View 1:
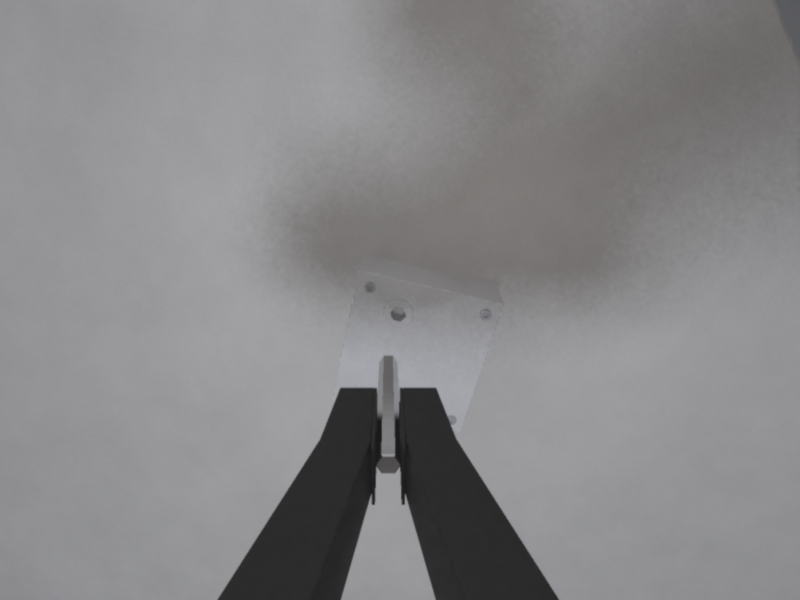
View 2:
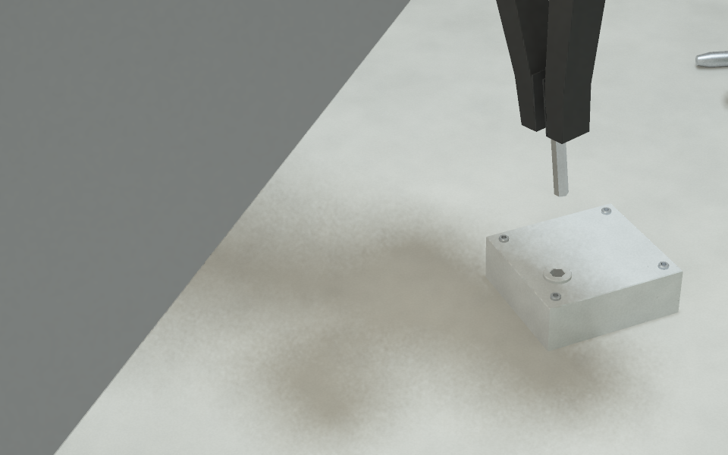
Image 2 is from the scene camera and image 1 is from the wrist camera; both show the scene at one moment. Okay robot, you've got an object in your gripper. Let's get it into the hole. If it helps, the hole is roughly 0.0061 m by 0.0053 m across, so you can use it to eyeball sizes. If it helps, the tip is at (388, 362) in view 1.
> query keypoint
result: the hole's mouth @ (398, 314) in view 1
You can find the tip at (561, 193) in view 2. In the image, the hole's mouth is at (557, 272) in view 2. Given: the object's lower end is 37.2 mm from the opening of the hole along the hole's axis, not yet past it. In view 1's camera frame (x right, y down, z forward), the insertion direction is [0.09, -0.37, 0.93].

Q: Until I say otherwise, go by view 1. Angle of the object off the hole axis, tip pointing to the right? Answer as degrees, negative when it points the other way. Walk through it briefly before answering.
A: Tip at (388, 362)
30 mm back along its center line: (388, 419)
If it were straight, that would be at (377, 423)
The difference has a component of 9.9 px to the right
At about 4.19 px/mm, that's 9.9 / 4.19 = 2.4 mm
Its tail end leans asin(2.4 / 30) = 5° that way, so its tip points to the left
=> -5

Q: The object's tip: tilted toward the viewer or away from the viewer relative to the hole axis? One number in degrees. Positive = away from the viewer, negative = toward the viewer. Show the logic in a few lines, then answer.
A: If it were straight, the object would be seen about 30° from end-on
It's seen about 27° from end-on
Its tail end leans 30 - 27 = 3° toward the viewer, so its tip points away from the viewer
=> 3

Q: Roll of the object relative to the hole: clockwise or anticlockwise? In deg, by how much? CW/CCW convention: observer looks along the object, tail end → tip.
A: Anticlockwise, 12°

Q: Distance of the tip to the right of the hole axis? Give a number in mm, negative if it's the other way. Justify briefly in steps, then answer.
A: Tip at (388, 362), hole at (398, 314)
Gap along the axis ≈ 37.2 mm
Pushed straight in, it lands at (396, 313)
Its miss has a component of 1.5 px to the left
Scale that way ≈ 2.68 px/mm
Offset = 1.5 / 2.68 = 0.6 mm
=> -0.6

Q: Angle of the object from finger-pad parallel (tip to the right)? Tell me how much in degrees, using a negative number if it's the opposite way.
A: 0
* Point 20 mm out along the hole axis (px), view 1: (394, 338)
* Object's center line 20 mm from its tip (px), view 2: (558, 147)
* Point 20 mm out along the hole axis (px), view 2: (559, 230)
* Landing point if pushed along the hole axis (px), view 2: (557, 273)

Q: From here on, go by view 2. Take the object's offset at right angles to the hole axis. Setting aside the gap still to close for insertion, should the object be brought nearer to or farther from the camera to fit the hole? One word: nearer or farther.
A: farther
